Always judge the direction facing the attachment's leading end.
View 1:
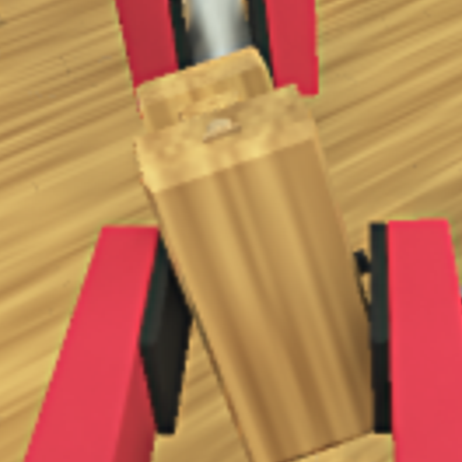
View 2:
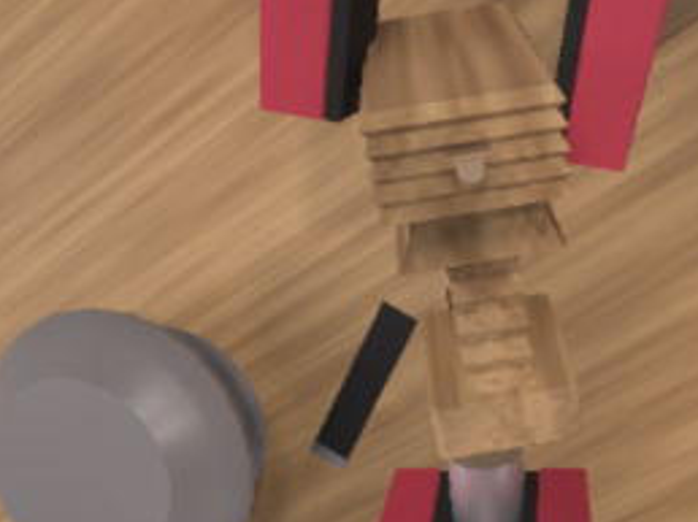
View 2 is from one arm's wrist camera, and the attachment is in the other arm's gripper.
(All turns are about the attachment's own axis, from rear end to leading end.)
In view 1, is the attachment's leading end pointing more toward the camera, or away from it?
away

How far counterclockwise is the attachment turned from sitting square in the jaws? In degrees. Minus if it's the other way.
-12.2

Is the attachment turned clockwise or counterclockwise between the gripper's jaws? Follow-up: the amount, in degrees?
12.2 deg clockwise
